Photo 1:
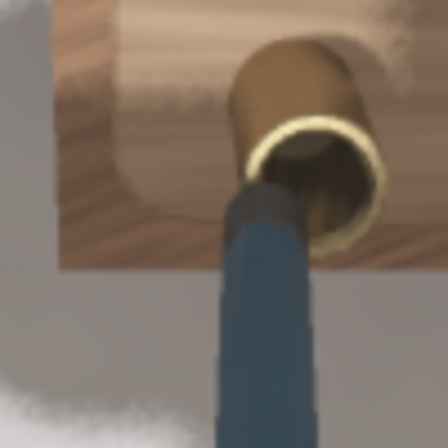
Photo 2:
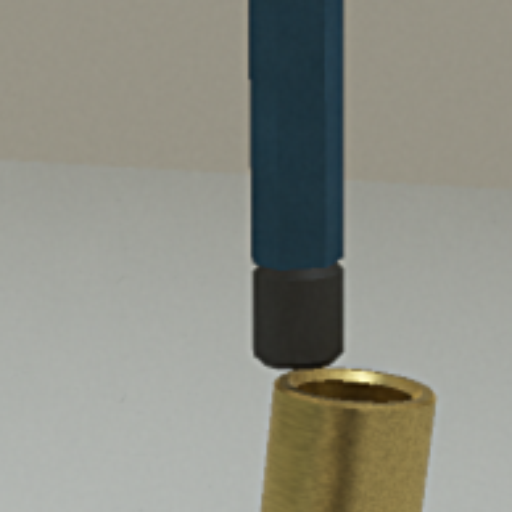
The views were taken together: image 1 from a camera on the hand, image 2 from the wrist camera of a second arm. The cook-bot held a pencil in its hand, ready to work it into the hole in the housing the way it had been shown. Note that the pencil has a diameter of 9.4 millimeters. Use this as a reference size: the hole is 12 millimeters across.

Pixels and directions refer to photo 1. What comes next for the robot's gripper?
Tilt the pencil's tail end 4° to the right and 5° nearer to the camera, pivoting on its leading end. Move the pencil 6.2 mm to the right and 1.8 mm nearer to the camera. Then slide it straight in.
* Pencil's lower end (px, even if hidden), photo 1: (265, 219)
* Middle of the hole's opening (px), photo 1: (314, 187)
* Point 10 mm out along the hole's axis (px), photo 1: (322, 216)
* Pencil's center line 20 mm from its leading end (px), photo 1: (265, 299)
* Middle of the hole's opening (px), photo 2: (355, 385)
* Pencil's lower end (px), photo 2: (298, 361)
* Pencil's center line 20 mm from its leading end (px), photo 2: (296, 168)
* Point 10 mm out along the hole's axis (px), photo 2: (366, 289)
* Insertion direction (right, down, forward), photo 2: [-0.04, 0.94, 0.33]
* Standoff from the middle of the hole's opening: 1.5 mm
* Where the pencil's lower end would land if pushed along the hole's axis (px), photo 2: (296, 375)
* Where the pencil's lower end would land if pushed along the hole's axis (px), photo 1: (264, 215)
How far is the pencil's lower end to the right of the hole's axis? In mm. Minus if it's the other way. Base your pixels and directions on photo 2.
-6.1
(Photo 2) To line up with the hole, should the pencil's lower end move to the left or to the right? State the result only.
Right
